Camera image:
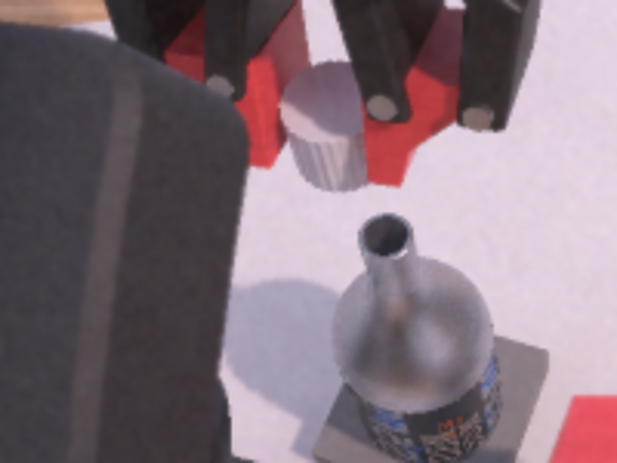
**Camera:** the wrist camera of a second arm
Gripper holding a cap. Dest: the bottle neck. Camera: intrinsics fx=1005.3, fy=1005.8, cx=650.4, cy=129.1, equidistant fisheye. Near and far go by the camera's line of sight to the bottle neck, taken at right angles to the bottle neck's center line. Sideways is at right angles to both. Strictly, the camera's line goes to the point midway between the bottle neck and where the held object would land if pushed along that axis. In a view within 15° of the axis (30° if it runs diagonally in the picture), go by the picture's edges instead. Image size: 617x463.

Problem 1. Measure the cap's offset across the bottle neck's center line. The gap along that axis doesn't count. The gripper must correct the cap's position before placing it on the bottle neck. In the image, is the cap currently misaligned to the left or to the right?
To the left
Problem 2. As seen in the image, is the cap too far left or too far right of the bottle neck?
Too far left
